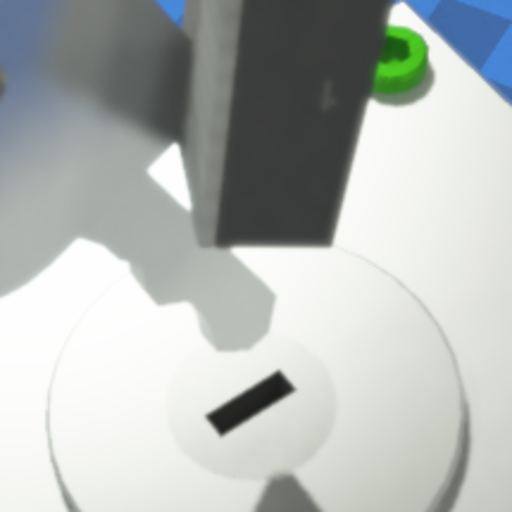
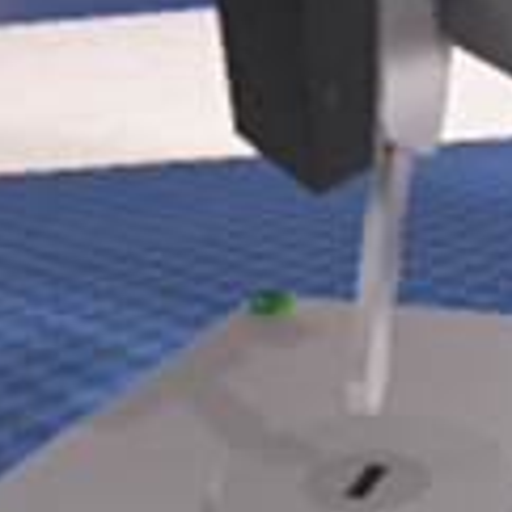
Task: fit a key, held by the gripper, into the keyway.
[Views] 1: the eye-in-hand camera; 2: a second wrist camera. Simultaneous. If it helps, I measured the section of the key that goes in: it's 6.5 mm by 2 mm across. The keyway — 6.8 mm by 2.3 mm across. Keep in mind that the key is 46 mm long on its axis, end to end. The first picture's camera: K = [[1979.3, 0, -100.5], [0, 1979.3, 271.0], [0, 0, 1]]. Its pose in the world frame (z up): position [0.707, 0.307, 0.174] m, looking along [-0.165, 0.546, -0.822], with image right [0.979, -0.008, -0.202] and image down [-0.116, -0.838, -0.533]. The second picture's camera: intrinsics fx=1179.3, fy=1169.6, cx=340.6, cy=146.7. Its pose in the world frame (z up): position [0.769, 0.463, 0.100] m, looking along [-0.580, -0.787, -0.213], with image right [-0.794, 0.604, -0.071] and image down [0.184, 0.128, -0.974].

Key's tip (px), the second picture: [364, 411]
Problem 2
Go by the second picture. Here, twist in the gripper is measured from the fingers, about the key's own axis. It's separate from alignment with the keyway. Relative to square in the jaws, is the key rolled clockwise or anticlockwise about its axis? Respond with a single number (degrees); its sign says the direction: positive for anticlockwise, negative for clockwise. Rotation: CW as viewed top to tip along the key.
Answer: 35
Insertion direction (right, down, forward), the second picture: [0.07, 0.97, 0.21]
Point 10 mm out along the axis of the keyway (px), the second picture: [359, 386]
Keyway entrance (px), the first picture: [250, 403]
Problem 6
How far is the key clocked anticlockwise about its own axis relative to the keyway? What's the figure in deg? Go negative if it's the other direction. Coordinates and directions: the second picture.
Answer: 3
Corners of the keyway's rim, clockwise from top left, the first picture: [203, 416], [279, 368], [297, 390], [220, 438]
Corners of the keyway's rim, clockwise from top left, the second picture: [369, 463], [390, 467], [364, 500], [342, 496]
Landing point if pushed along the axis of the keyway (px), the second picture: [369, 488]
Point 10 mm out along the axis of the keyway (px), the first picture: [242, 334]
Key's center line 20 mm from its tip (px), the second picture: [389, 203]
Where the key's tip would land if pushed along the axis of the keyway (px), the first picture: [257, 387]
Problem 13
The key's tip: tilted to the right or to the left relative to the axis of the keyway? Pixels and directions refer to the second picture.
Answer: Left
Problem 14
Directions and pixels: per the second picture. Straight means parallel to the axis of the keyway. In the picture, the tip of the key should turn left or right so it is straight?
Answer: right
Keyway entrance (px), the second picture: [366, 481]
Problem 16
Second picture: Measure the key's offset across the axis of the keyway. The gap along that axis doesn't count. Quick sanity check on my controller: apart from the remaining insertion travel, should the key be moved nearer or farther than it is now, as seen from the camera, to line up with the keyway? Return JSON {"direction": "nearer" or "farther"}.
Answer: {"direction": "farther"}
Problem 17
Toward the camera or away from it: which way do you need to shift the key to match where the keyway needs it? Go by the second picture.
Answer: Away
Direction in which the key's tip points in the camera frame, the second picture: [-0.12, 0.99, -0.09]
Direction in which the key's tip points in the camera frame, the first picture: [0.51, 0.35, 0.78]
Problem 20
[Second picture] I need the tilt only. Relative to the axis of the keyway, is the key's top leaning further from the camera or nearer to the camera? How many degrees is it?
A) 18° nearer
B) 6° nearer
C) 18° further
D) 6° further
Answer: C
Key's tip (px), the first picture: [251, 332]
